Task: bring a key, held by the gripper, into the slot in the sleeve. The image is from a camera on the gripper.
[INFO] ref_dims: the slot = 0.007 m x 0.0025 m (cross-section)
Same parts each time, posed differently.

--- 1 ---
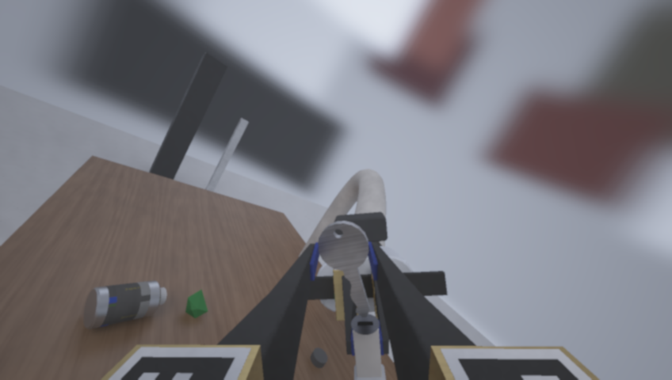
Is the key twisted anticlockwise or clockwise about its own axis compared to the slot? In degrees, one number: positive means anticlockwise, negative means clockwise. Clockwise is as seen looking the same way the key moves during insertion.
-5.1
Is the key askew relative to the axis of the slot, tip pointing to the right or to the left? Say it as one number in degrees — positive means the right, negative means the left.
10.9
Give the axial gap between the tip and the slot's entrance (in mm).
1.6 mm

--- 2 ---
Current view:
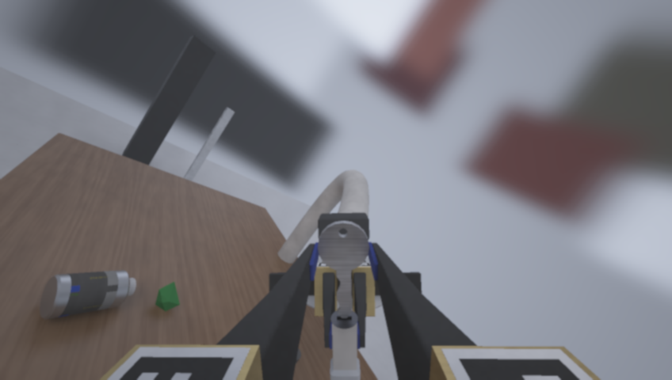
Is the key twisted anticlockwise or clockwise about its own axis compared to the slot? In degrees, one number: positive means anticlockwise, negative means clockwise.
0.0
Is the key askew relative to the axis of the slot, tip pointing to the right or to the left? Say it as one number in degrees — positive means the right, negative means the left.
0.0
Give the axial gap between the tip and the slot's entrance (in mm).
0.8 mm

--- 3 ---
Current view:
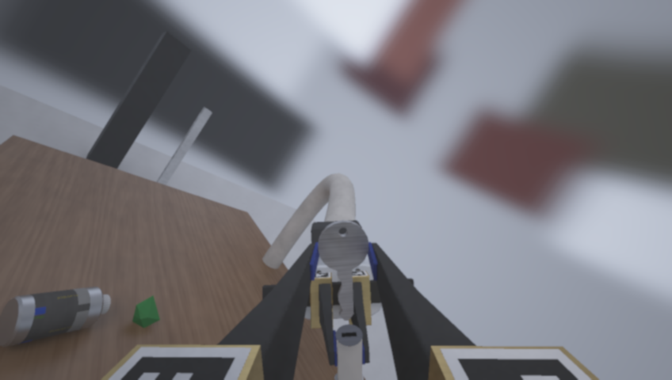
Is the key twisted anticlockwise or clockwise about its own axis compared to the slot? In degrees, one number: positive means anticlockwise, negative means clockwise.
3.2
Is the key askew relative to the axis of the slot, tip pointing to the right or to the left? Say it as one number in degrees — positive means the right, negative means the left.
1.5
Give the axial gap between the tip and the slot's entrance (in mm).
8.5 mm
